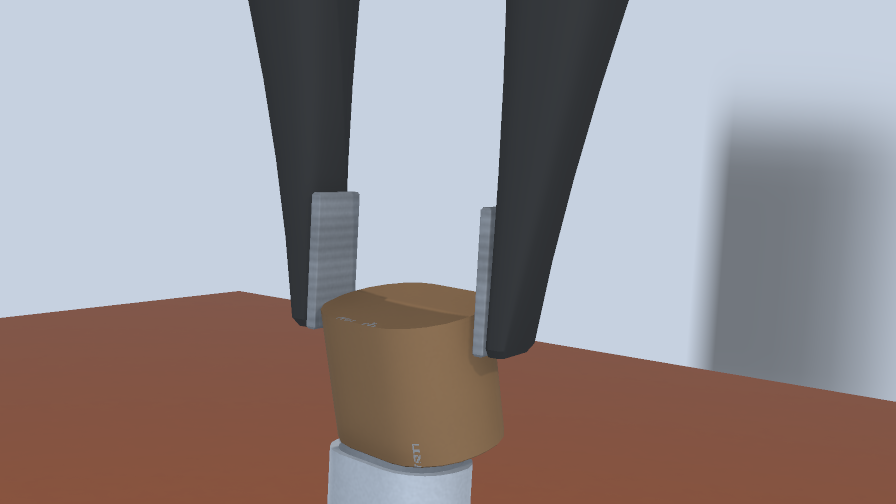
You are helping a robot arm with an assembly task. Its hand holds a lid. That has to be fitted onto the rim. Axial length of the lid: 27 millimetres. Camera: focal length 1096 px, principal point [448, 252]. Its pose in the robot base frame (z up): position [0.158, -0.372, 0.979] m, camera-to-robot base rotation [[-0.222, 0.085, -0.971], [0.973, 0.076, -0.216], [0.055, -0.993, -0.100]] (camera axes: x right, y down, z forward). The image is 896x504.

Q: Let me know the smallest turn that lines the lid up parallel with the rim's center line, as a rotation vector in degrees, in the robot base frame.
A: [-7, -9, 0]
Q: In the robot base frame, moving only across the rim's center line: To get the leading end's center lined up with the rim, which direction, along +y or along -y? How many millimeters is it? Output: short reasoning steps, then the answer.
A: Move right ≈ -3.6 mm, along [-0.24, 0.97, 0.00]
Move farther from the camera ≈ -4.7 mm, along [-0.97, -0.24, 0.00]
y: -3.6 × 0.97 + -4.7 × -0.24 = -2.4 mm
Answer: -y, 2.4 mm
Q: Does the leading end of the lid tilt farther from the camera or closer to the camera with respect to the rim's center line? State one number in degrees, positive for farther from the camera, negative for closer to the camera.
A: 7
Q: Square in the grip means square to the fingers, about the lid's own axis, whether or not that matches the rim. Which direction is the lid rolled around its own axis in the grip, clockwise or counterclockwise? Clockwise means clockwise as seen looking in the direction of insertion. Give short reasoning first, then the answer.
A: Across its leading end, its midline runs from [368, 456] to [467, 412]
Square in the fingers, that would run from [383, 459] to [453, 409]
So it's rolled about 17° clockwise
Answer: clockwise
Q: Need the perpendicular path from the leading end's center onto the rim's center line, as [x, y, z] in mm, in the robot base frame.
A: [5.4, -2.4, 0.0]
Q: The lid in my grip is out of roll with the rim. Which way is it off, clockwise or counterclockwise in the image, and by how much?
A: Clockwise, by 4°.
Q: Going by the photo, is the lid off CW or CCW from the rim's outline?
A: It's off 4° CW.
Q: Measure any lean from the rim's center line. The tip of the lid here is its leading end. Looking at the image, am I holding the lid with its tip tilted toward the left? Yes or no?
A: No
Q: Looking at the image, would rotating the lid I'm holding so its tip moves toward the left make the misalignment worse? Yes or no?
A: No
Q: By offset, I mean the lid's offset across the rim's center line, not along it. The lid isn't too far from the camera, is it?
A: Yes, it is.
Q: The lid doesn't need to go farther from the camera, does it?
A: No, it doesn't.
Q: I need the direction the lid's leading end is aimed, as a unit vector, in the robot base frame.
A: [-0.16, 0.13, -0.98]
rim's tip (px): [400, 453]
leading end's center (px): [420, 433]
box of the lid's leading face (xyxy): [338, 403, 504, 468]
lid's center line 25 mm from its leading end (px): [405, 312]
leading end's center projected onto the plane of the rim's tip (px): [419, 447]
